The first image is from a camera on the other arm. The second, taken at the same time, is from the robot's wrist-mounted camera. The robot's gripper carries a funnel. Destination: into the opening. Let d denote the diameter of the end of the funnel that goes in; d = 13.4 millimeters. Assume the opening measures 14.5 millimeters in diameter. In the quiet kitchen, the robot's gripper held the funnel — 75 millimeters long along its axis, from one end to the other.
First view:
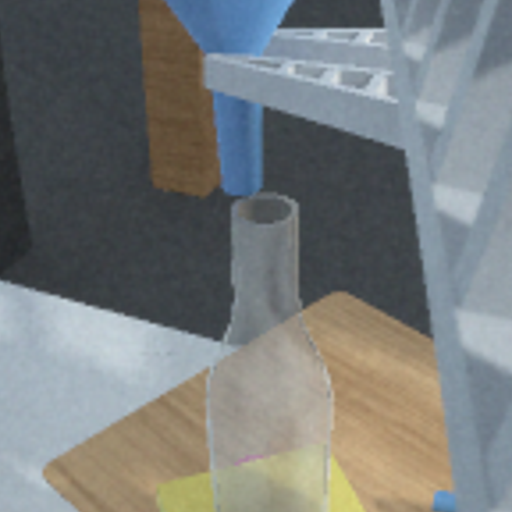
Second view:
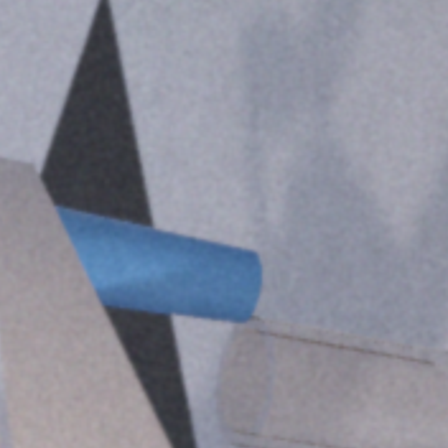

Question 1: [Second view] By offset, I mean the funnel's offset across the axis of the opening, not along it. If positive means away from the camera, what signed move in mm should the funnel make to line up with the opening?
-2.1 mm
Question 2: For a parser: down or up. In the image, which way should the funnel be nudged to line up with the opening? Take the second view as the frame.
down
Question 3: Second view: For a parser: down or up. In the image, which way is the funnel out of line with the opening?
up
